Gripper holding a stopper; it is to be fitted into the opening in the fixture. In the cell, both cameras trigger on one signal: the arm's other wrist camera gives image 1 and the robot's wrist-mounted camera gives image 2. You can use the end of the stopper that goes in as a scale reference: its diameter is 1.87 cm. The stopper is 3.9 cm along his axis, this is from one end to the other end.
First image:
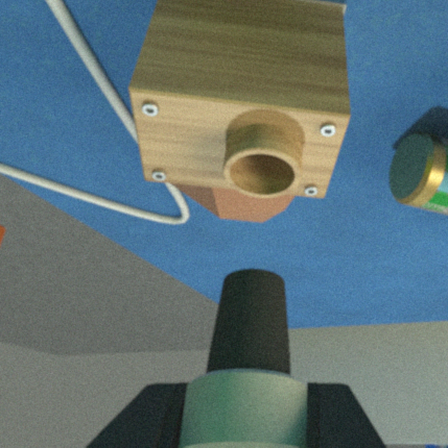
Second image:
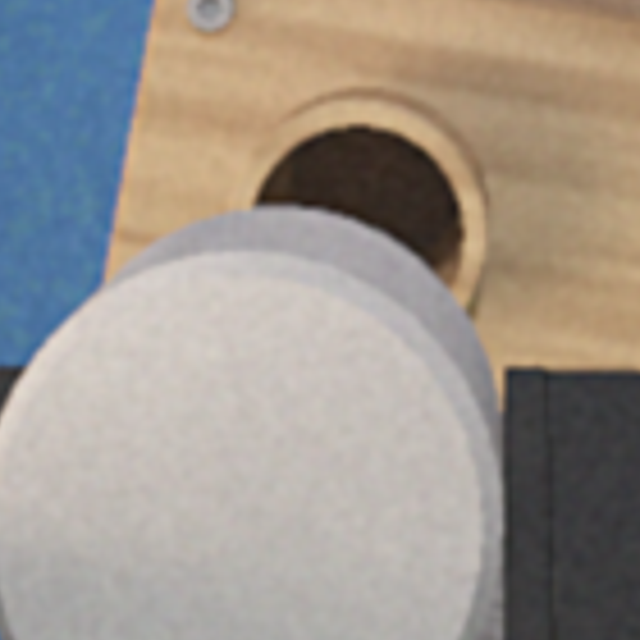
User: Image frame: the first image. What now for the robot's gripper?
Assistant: It's lined up and straight, so push it straight in.

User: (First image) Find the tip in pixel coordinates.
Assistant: (254, 282)

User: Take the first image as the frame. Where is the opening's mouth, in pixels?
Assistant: (262, 175)

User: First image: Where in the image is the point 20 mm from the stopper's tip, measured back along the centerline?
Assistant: (249, 362)

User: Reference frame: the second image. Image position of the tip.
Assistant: (320, 333)

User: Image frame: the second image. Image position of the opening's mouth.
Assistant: (356, 235)

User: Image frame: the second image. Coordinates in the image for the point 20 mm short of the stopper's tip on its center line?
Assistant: (285, 415)

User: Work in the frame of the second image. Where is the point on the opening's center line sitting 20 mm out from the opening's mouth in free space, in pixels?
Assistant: (337, 285)

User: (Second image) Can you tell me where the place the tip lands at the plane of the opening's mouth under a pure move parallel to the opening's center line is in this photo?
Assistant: (356, 236)

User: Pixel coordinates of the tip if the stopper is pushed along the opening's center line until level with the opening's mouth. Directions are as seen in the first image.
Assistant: (262, 175)

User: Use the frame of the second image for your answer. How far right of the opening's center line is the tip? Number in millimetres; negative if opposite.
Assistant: 0.0
